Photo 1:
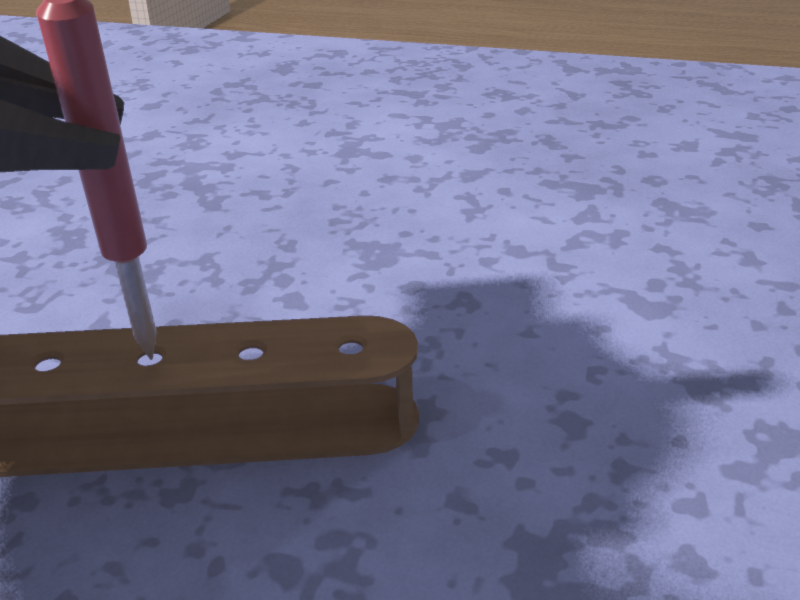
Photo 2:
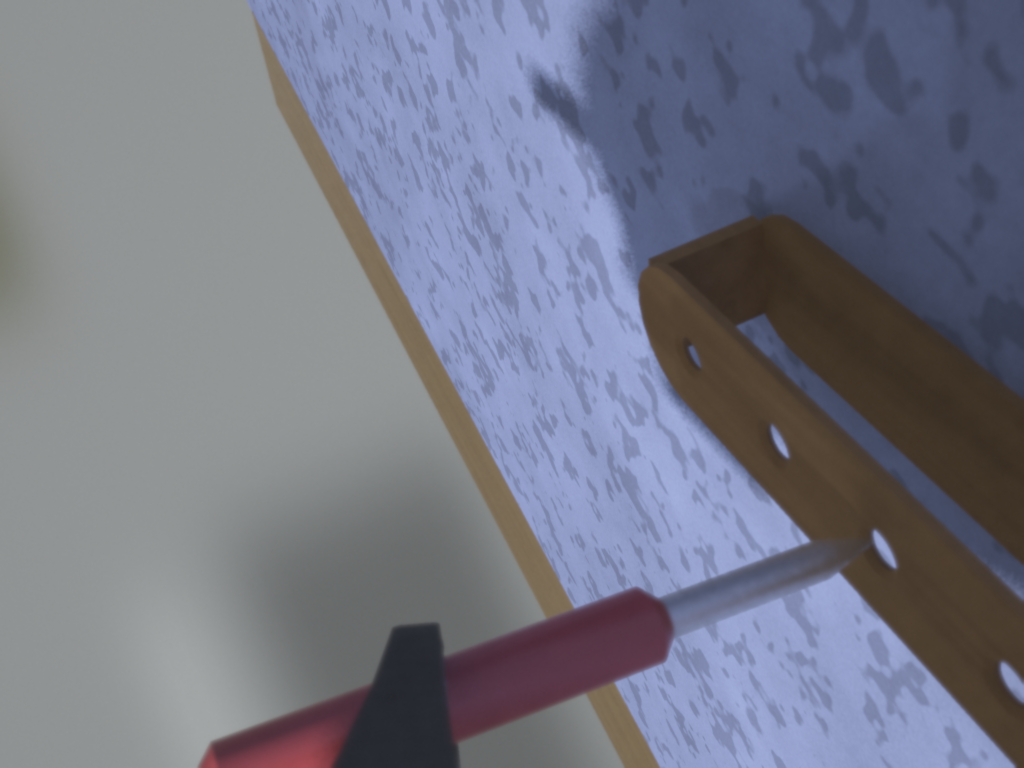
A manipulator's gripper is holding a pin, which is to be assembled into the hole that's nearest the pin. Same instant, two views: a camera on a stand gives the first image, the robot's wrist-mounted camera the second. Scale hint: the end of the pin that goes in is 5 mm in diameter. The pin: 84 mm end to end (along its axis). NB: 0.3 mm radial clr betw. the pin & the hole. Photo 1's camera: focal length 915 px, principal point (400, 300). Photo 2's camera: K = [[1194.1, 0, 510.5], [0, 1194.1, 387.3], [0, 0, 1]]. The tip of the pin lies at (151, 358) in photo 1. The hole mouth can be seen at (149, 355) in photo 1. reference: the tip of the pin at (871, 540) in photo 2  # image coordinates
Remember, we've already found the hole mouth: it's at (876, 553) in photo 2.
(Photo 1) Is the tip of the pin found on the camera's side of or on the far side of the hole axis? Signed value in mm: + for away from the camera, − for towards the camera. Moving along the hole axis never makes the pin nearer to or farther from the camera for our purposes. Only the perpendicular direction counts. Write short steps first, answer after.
Photo 1: leading end at (151, 358), hole at (149, 355)
Photo 2: leading end at (871, 540), hole at (876, 553)
Let g be the gap along the axis, d the offset away from photo 1's camera, and s the offset to the right in photo 1
s ≈ 0.3 mm
In photo 1 it looks -0.9 mm out along the axis: 0.83 g + 0.56 d = -0.9
In photo 2 it looks -1.6 mm across the axis (down is positive): 0.75 d - 0.66 s = -1.6
Solving: g = 0.2 mm, d = -1.9 mm
Final answer: -1.9

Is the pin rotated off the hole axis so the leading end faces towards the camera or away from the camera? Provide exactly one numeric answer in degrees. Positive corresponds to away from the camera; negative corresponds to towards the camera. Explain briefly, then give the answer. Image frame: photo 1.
If it were straight, the pin would be seen about 56° from end-on
It's seen about 48° from end-on
Its tail end leans 56 - 48 = 8° towards the camera, so its leading end points away from the camera
Final answer: 8

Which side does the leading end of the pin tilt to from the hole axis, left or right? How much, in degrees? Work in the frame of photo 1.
Right, 2°

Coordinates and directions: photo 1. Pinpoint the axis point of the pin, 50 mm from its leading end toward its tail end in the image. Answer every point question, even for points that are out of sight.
(105, 171)

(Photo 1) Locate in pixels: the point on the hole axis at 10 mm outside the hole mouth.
(141, 318)

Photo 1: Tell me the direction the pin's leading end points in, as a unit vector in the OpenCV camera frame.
[0.00, 0.76, 0.65]

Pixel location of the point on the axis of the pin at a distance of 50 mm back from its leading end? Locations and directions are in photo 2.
(505, 678)

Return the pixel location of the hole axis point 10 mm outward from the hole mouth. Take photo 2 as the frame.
(809, 586)

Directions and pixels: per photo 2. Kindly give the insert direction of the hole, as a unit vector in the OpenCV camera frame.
[0.90, -0.39, 0.20]

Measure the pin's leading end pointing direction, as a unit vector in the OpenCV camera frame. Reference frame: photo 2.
[0.92, -0.28, 0.29]

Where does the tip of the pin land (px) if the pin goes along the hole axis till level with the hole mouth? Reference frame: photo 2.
(873, 539)

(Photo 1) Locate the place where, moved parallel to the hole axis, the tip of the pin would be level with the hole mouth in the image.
(151, 359)

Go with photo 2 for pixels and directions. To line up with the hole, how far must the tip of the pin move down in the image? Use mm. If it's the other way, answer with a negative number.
1.6

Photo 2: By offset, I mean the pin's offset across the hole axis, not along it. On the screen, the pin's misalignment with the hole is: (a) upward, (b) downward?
(a) upward
